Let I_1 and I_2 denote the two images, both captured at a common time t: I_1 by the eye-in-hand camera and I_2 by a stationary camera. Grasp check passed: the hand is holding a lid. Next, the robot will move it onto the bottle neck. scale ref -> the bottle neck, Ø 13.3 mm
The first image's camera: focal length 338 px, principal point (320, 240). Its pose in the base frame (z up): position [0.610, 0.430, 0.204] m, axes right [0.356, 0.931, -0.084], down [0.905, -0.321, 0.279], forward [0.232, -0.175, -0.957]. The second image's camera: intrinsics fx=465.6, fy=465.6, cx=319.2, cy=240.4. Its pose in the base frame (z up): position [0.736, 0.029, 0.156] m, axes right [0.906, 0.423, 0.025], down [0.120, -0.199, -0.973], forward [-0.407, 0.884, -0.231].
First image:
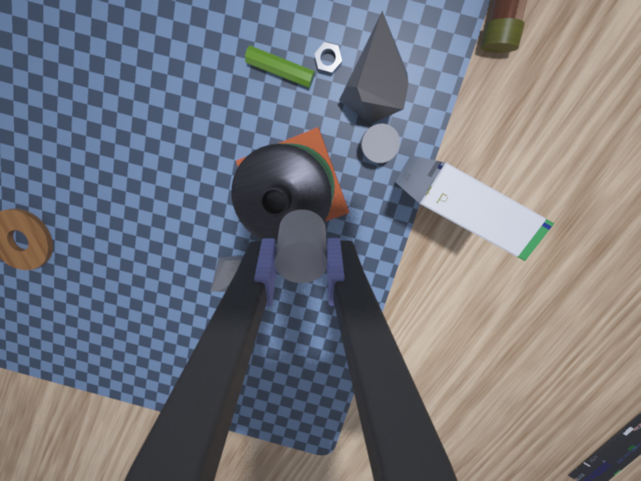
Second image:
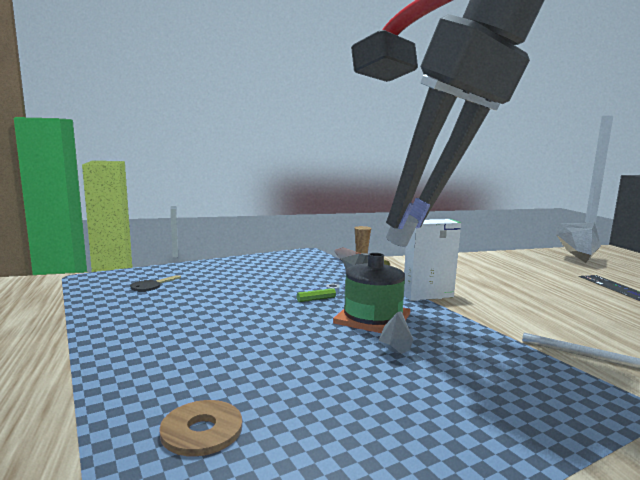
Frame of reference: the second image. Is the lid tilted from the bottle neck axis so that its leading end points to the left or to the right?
Left
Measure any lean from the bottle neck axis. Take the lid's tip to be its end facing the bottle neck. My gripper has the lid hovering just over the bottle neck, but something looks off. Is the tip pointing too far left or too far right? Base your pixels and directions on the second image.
Too far left.
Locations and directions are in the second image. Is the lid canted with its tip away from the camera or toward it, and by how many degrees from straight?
Tip away from the camera, 8°
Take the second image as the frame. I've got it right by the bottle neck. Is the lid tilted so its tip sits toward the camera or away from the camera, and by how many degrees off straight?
Tip away from the camera, 8°
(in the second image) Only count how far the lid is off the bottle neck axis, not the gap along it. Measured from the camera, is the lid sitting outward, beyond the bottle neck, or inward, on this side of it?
Outward
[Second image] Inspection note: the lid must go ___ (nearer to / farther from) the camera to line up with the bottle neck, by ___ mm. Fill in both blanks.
Nearer to, 6 mm
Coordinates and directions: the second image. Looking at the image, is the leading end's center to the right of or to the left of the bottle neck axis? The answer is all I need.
Right
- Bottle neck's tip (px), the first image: (273, 201)
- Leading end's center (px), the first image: (302, 229)
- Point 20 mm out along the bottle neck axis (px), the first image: (262, 210)
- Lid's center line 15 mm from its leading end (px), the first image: (301, 251)
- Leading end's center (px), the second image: (396, 241)
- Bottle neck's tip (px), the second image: (376, 254)
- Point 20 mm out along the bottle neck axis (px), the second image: (377, 230)
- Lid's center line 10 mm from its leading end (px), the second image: (401, 230)
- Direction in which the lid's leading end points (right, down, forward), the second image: [-0.33, 0.86, 0.38]
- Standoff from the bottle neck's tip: 11 mm
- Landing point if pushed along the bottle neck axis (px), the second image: (395, 253)
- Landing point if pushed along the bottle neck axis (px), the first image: (305, 222)
